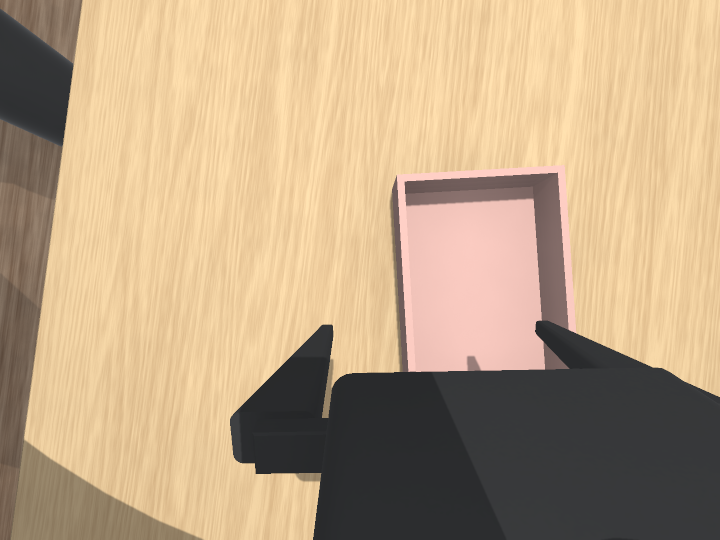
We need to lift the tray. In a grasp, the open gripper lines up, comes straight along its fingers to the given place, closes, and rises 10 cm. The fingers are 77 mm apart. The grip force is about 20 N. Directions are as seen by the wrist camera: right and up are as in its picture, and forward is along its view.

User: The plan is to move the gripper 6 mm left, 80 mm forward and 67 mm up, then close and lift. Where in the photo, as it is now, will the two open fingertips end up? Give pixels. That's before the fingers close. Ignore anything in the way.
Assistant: (332, 193) and (467, 191)

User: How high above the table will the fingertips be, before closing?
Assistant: 29 mm

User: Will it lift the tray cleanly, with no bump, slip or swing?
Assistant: Yes.
